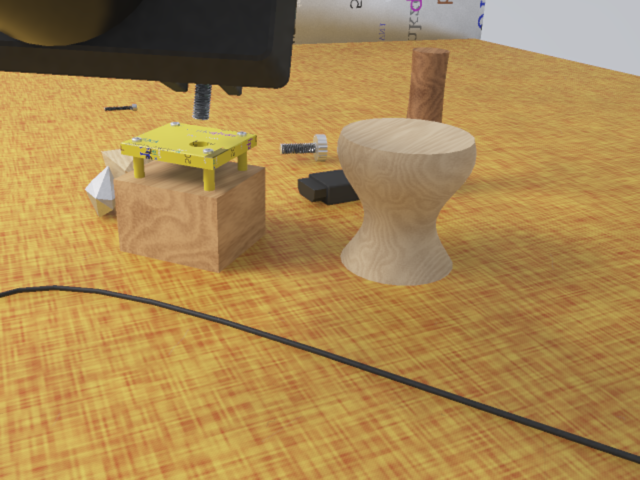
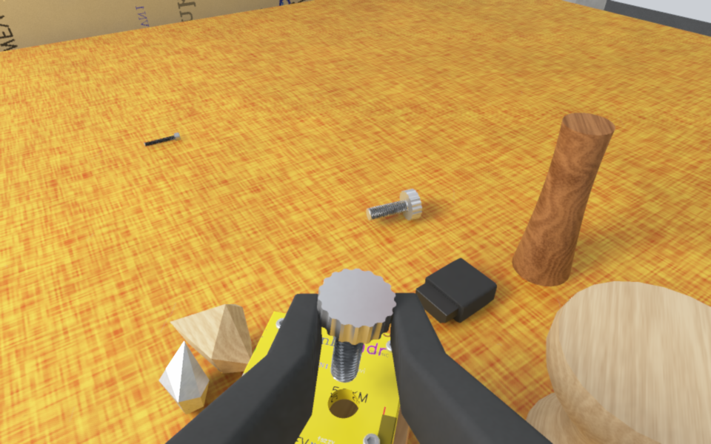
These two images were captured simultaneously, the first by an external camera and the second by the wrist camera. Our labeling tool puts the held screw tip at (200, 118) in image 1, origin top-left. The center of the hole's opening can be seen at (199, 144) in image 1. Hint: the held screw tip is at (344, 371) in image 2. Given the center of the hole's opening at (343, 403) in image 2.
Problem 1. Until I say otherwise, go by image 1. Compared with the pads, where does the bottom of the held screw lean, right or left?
left
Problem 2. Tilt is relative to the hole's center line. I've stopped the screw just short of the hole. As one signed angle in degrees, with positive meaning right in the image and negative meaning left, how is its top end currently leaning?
7°
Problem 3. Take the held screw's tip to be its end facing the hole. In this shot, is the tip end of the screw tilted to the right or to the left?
It's tilted to the left.
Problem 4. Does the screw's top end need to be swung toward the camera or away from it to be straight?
The top end needs to be swung away from the camera.
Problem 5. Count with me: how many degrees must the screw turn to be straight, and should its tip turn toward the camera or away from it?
2 degrees, toward the camera.
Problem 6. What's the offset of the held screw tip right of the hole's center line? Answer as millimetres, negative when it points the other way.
+1.2
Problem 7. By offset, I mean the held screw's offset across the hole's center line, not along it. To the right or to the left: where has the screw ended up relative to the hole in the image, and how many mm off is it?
To the right, 1.2 mm
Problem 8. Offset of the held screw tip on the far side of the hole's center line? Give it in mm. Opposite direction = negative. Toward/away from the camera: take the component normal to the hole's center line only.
+2.8
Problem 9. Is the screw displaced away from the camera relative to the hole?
Yes
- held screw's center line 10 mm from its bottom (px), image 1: (202, 97)
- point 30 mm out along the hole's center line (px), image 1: (196, 80)
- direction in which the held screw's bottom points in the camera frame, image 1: [-0.16, 0.90, 0.41]
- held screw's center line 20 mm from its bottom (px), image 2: (352, 326)
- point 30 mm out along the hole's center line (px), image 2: (341, 340)
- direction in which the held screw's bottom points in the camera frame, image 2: [-0.12, 0.78, 0.62]
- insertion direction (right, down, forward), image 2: [0.01, 0.78, 0.62]
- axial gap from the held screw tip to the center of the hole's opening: 11.8 mm
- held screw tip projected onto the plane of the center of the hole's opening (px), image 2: (344, 394)
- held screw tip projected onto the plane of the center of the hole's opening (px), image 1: (201, 142)
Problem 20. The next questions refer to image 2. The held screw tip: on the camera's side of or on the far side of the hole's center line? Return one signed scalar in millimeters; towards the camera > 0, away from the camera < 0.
-3.0
